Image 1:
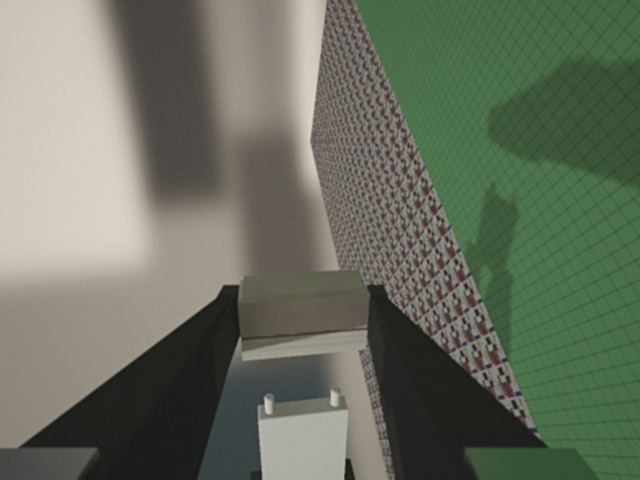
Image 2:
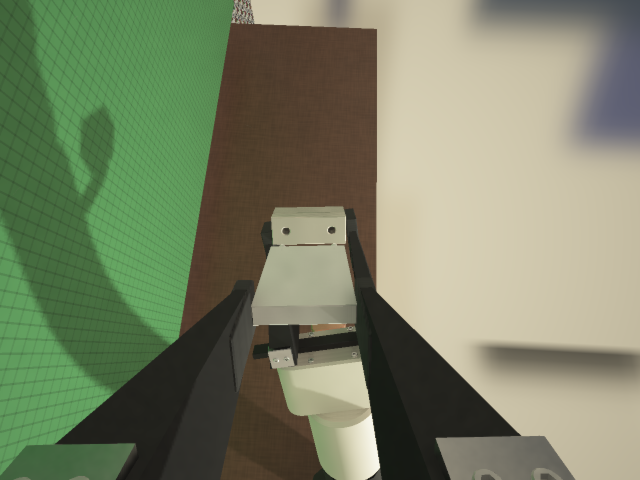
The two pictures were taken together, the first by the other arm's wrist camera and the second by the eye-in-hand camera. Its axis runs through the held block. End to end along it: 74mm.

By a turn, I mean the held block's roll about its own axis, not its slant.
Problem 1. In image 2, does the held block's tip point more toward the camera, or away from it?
Away

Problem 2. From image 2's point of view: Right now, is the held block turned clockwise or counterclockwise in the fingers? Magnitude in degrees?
0°
